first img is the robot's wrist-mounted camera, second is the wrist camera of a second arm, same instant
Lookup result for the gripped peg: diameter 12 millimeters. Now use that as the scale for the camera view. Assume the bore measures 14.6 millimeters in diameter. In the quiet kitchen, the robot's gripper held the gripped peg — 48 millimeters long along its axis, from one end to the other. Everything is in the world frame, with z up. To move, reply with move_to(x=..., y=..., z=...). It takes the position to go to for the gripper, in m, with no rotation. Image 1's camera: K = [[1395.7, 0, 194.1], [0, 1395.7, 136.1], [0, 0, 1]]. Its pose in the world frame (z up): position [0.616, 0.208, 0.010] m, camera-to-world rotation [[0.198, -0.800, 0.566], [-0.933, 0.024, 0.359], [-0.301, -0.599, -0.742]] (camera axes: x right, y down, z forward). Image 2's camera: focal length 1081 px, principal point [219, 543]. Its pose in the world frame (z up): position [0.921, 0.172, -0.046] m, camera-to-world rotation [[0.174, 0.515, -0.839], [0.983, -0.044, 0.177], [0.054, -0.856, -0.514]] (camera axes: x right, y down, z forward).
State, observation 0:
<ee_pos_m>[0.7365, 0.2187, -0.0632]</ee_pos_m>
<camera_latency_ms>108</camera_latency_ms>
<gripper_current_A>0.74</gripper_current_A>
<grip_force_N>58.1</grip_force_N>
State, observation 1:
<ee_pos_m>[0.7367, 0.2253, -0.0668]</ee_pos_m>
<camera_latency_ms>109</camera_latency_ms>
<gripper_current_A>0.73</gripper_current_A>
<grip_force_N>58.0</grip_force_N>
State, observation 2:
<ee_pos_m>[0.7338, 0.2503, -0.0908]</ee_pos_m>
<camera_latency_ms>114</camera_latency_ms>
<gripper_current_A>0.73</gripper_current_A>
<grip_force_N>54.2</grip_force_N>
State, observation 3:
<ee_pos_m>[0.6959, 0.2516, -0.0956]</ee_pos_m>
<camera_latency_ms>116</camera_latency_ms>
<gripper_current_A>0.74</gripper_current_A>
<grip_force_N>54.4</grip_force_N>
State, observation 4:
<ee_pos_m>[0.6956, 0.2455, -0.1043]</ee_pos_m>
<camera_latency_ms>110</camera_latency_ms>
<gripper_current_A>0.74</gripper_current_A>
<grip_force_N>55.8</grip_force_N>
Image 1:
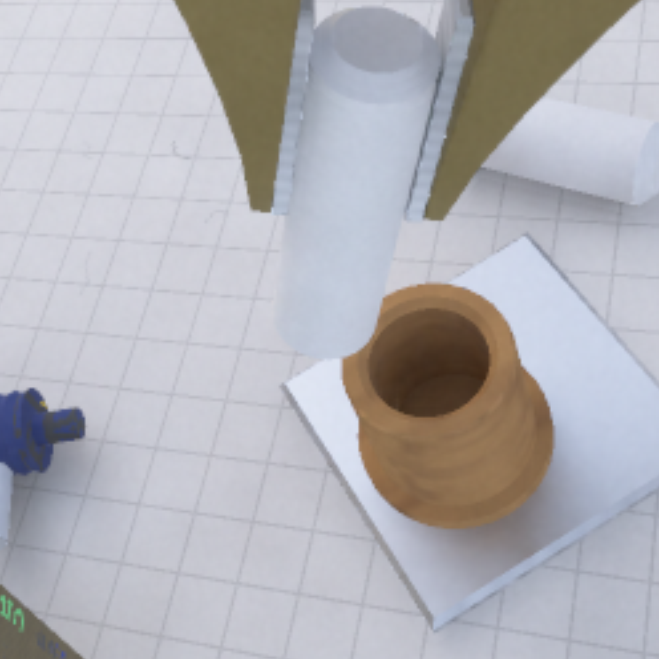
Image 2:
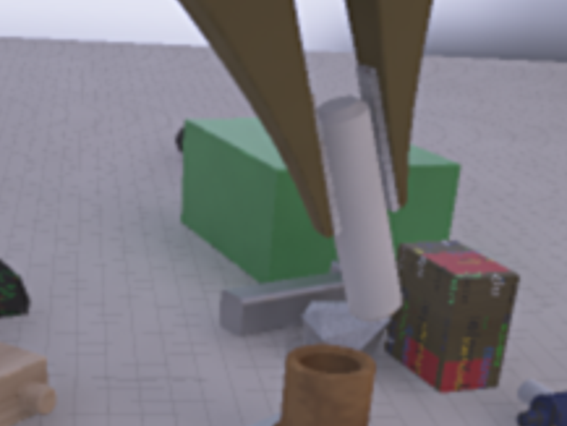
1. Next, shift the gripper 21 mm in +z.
move_to(x=0.6956, y=0.2455, z=-0.0833)
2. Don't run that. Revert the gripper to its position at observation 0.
move_to(x=0.7365, y=0.2187, z=-0.0632)
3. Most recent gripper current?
0.74 A
